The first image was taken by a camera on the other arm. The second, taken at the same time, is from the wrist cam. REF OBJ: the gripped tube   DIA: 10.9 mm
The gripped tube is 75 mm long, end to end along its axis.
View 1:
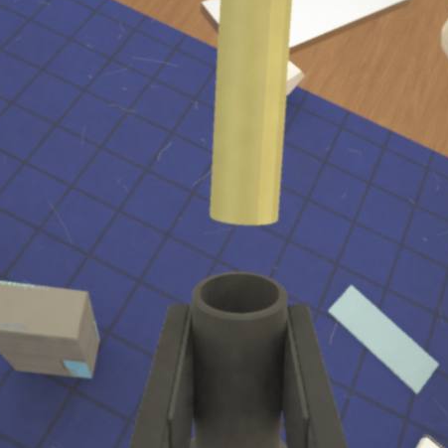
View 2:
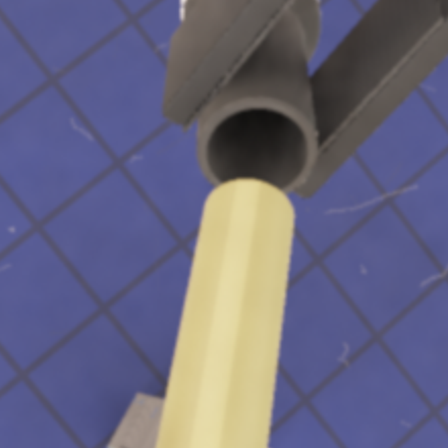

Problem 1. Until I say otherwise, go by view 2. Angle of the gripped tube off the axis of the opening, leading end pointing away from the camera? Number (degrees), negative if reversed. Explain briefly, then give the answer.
If it were straight, the gripped tube would be seen about 35° from end-on
It's seen about 41° from end-on
Its rear end leans 41 - 35 = 6° farther from the camera, so its leading end points closer to the camera
=> -6
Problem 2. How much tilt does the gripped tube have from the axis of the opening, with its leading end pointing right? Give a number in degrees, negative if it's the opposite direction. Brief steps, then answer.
Leading end at (249,215)
30 mm back along its center line: (218,403)
If it were straight, that would be at (254,383)
The difference has a component of 37.5 px left
At about 9.78 px/mm, that's 37.5 / 9.78 = 3.8 mm
Its rear end leans asin(3.8 / 30) = 7° that way, so its leading end points right
=> 7
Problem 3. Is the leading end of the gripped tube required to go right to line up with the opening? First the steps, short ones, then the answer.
Leading end at (249,215), opening at (257,152)
Gap along the axis ≈ 12.7 mm
Pushed straight in, it lands at (247,159)
Its miss has a component of 10.4 px left
Scale that way ≈ 7.71 px/mm
Offset = 10.4 / 7.71 = 1.3 mm
=> Yes
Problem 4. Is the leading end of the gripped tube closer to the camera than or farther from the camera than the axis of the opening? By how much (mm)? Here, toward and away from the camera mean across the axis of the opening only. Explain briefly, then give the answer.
View 2: leading end at (249,215), opening at (257,152)
View 1: leading end at (243,217), opening at (239,292)
Let g be the gap along the axis, d the offset away from view 2's camera, and s the offset to the right in view 2
s ≈ -1.3 mm
In view 2 it looks 7.4 mm out along the axis: 0.52 g + 0.85 d + 0.01 s = 7.4
In view 1 it looks 11.9 mm out along the axis: 0.88 g + 0.38 d - 0.3 s = 11.9
Solving: g = 12.7 mm, d = 1.0 mm
=> 1.0 mm farther
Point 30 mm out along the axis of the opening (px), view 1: (242,111)
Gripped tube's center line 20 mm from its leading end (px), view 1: (251,90)
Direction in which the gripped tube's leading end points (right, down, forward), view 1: [-0.05, 0.98, 0.17]
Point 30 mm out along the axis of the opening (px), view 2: (264,297)
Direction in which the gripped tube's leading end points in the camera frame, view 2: [0.13, -0.70, 0.70]
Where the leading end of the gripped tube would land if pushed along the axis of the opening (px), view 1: (242,287)
